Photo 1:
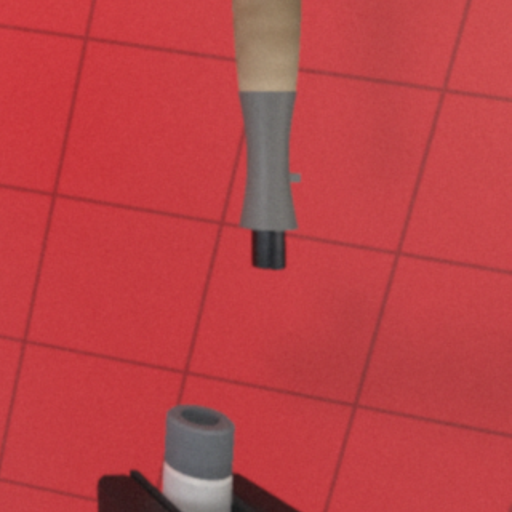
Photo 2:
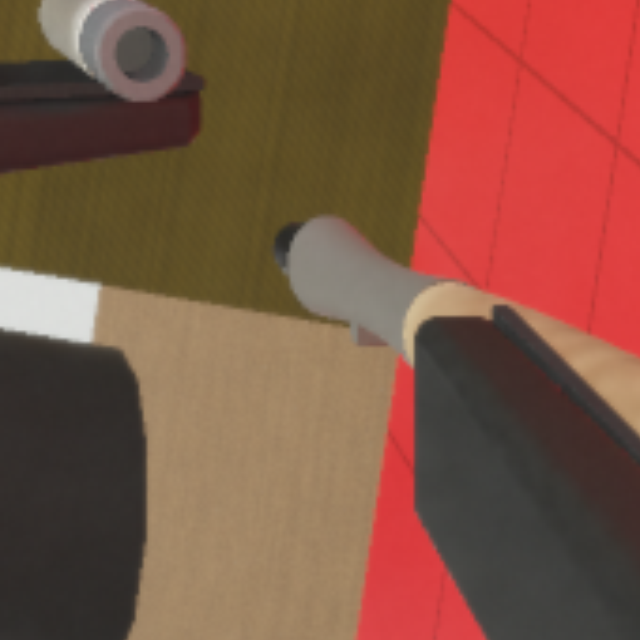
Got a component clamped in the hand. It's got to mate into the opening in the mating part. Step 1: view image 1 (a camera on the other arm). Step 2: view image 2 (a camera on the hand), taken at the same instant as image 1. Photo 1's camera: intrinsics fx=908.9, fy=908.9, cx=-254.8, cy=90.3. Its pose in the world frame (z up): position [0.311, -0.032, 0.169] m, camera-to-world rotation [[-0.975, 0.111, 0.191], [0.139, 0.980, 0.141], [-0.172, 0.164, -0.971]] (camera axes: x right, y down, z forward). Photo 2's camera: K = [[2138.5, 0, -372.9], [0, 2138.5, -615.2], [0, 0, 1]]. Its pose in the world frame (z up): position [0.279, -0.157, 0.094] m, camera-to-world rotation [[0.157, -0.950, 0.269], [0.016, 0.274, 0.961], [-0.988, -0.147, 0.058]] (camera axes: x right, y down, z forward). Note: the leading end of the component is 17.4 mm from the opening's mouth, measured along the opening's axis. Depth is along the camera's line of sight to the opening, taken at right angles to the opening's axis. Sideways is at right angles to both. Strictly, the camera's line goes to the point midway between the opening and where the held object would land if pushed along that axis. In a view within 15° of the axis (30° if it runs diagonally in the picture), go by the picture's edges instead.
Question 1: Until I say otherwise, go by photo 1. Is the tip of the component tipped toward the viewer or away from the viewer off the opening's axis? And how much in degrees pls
5° toward

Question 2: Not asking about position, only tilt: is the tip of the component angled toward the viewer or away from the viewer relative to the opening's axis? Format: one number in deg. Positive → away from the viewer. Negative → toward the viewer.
-5

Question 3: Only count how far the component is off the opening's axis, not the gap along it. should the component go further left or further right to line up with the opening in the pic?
further left

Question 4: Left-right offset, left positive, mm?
-6.9 mm

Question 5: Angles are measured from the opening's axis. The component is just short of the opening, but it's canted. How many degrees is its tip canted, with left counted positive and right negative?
-3°

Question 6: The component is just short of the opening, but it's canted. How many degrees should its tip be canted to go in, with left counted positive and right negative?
+3°

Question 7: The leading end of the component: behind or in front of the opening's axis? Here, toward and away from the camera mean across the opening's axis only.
behind

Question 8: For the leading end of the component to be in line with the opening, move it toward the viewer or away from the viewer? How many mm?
11.6 mm toward
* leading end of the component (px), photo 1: (268, 267)
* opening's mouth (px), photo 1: (200, 417)
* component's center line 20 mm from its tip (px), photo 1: (267, 116)
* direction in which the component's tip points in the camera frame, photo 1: [0.01, 1.00, 0.01]
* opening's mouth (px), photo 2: (141, 54)
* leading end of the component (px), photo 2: (297, 248)
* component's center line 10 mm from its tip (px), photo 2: (357, 282)
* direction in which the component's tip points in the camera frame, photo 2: [-0.12, 0.15, 0.98]
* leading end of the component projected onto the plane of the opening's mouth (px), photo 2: (230, 196)
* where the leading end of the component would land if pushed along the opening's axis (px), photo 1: (261, 392)

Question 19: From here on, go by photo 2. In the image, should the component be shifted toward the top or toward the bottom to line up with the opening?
Toward the top

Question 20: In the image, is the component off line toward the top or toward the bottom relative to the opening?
Toward the bottom
